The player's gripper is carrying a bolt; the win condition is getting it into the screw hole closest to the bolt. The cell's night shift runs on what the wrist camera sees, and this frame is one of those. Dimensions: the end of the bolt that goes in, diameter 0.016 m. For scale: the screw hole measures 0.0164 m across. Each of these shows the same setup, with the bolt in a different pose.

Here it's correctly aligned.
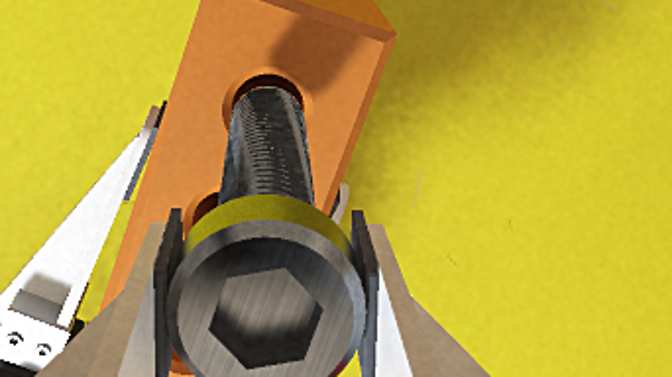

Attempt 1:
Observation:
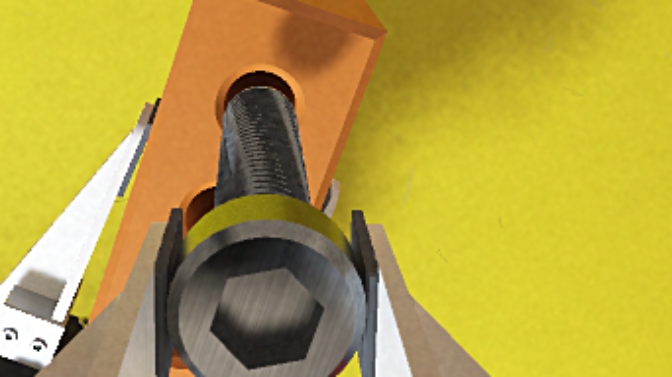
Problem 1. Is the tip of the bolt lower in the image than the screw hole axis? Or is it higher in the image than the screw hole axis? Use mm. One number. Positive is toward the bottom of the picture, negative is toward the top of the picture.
0

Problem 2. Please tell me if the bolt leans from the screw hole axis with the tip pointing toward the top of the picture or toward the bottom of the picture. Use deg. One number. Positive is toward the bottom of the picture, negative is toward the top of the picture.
0.0
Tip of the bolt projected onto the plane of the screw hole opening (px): (260, 107)

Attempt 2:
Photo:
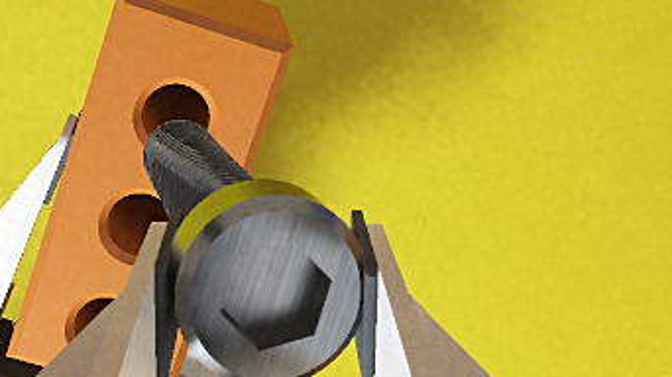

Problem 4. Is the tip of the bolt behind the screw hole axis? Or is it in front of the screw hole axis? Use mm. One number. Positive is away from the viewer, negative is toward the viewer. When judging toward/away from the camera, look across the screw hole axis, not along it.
1

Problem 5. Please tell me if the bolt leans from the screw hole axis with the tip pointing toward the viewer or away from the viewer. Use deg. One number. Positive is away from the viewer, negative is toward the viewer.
7.5
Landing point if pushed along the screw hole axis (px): (183, 124)

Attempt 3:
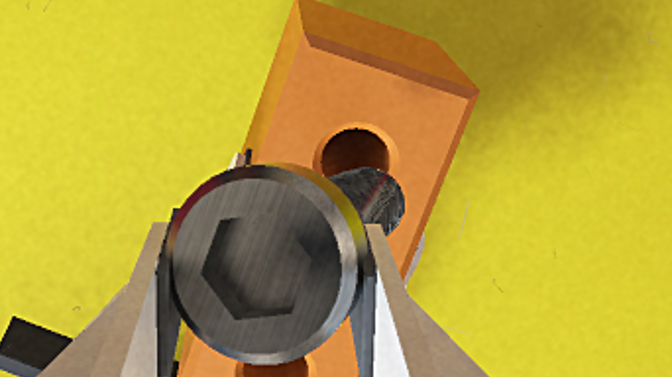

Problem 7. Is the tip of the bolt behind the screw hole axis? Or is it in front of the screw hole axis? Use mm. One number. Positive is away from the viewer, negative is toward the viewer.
3

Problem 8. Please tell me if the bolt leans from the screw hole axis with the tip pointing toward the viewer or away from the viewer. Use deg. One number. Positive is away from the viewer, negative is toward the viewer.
18.4
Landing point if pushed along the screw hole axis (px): (361, 174)
